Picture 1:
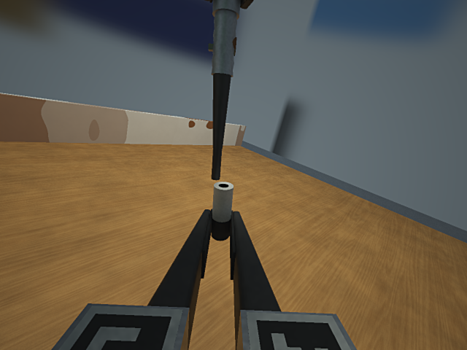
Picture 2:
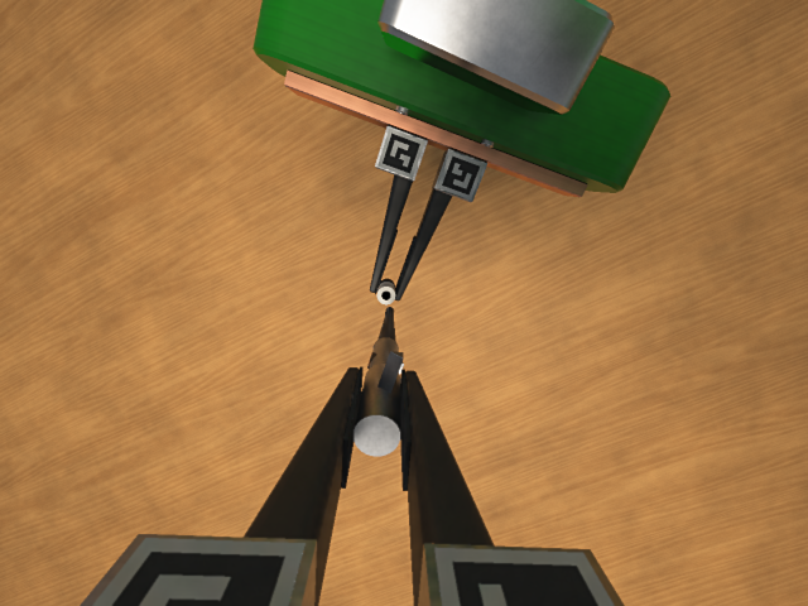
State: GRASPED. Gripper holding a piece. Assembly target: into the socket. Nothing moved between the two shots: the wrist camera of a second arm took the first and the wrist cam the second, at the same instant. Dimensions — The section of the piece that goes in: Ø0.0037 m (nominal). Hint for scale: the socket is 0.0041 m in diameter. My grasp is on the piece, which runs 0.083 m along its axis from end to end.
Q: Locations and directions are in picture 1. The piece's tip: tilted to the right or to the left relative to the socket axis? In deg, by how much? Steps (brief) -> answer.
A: Tip at (215,178)
50 mm back along its center line: (223,48)
If it were straight, that would be at (223,45)
The difference has a component of 0.7 px to the right
At about 2.81 px/mm, that's 0.7 / 2.81 = 0.2 mm
Its tail end leans asin(0.2 / 50) = 0° that way
Answer: 0°
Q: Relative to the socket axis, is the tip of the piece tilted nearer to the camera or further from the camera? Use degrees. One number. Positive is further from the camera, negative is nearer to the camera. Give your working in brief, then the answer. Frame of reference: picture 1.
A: If it were straight, the piece would be seen about 68° from end-on
It's seen about 72° from end-on
Its tail end leans 72 - 68 = 4° further from the camera, so its tip points nearer to the camera
Answer: -4
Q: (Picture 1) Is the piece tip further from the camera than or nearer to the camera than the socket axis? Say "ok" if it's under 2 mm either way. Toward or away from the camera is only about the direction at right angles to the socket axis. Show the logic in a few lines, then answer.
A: Tip at (215,178), socket at (223,185)
Gap along the axis ≈ 0.3 mm
Pushed straight in, it lands at (215,179)
Its miss has a component of 5.5 px further from the camera
Scale that way ≈ 0.95 px/mm
Offset = 5.5 / 0.95 = 5.8 mm
Answer: further
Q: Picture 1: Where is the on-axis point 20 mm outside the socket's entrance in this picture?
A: (227,135)
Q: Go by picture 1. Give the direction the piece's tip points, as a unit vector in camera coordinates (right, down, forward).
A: [-0.08, 0.97, 0.24]
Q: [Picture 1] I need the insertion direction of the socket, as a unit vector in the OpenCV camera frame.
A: [-0.08, 0.95, 0.31]
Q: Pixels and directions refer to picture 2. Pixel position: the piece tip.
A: (389,310)
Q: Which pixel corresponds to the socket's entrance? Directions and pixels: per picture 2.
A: (386,295)
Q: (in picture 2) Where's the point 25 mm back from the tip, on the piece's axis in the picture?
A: (387,331)
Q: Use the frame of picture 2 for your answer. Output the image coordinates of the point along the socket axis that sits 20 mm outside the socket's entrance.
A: (385,306)
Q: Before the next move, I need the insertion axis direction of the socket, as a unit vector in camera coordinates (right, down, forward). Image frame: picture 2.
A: [-0.03, -0.17, 0.98]
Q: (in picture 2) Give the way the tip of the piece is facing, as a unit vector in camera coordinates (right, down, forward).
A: [-0.01, -0.24, 0.97]
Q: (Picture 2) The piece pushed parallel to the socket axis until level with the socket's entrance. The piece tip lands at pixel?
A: (389,310)
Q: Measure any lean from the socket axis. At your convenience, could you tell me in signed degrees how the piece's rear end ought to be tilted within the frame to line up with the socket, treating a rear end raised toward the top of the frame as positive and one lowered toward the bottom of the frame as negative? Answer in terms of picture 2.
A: +4°
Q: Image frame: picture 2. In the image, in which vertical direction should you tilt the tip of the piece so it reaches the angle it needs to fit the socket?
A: Down
